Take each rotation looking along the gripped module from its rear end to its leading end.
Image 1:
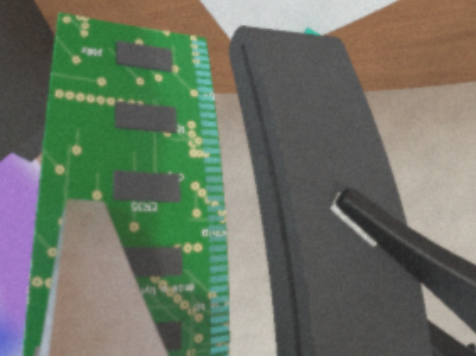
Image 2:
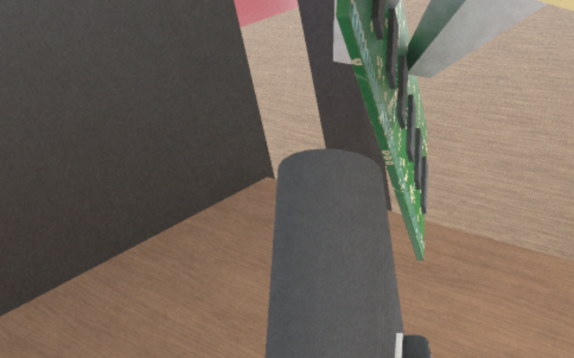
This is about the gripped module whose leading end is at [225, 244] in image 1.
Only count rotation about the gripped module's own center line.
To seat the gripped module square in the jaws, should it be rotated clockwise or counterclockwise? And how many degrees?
Counterclockwise, 26°
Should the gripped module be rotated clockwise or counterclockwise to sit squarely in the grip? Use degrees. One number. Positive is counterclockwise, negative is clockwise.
26
